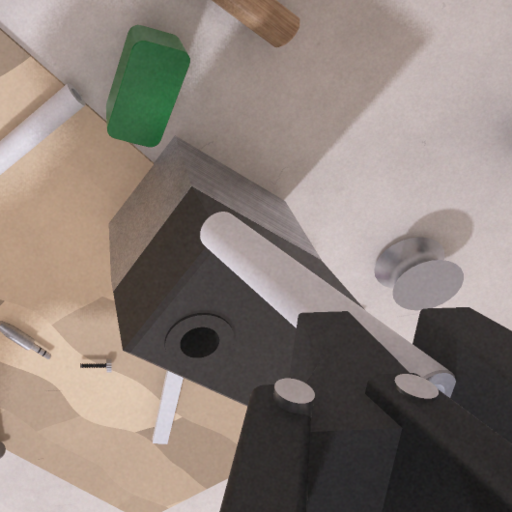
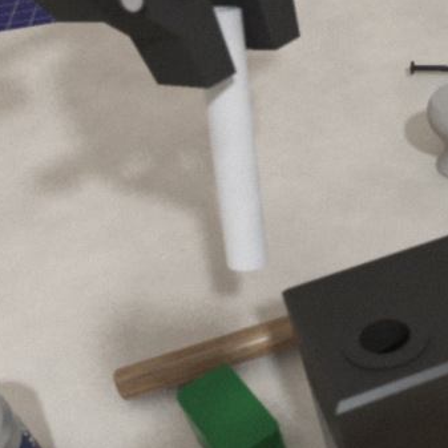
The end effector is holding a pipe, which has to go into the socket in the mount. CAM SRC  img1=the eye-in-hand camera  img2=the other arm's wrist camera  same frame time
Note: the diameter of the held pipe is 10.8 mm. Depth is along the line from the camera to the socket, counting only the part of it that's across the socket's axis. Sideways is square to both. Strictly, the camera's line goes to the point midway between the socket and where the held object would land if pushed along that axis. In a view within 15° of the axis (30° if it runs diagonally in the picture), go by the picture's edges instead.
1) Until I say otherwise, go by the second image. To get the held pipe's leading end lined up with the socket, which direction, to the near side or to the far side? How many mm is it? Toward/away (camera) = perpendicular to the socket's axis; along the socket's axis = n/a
34.0 mm to the near side

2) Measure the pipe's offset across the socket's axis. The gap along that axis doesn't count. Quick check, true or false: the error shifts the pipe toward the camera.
False

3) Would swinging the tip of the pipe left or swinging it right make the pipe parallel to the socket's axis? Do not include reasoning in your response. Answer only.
right

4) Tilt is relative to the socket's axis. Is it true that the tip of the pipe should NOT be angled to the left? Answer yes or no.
yes

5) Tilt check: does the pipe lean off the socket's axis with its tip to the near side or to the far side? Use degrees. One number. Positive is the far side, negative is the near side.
-11

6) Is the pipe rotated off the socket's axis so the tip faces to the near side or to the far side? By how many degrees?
11° to the near side
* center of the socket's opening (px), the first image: (199, 342)
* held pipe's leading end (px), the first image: (218, 230)
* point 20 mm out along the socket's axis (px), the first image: (217, 391)
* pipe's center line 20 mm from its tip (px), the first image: (264, 267)
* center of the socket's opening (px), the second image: (384, 336)
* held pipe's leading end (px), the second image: (247, 262)
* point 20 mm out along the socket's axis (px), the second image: (371, 269)
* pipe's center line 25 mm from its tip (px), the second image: (236, 169)
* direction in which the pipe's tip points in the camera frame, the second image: [0.02, 0.88, 0.48]
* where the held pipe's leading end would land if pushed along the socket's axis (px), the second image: (255, 284)
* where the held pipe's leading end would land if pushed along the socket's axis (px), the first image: (211, 217)

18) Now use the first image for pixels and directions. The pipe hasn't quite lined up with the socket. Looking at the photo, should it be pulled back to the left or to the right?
It should be pulled back to the left.

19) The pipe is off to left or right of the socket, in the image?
Right
